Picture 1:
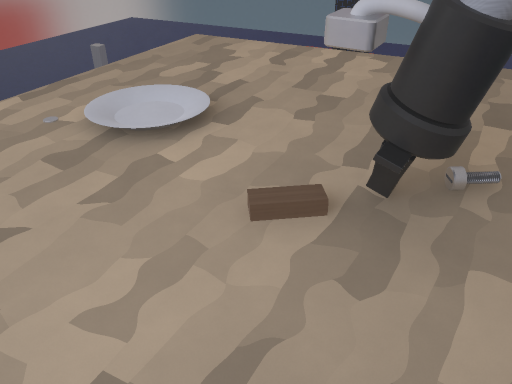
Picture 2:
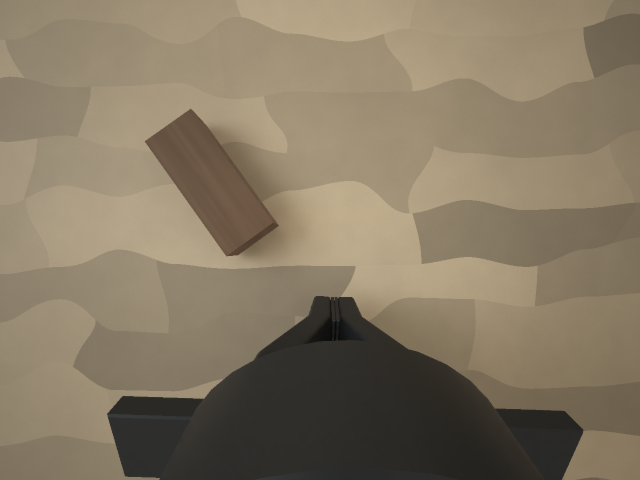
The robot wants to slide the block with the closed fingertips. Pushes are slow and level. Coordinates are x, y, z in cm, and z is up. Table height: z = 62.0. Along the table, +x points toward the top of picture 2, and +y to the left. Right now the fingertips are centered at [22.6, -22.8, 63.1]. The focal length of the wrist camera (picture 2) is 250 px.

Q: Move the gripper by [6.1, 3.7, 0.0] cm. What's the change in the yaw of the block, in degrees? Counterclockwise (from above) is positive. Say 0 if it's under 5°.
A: 20

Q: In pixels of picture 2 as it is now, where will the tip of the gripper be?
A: [258, 195]

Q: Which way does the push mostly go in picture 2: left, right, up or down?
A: up

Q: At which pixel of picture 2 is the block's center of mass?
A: [215, 186]
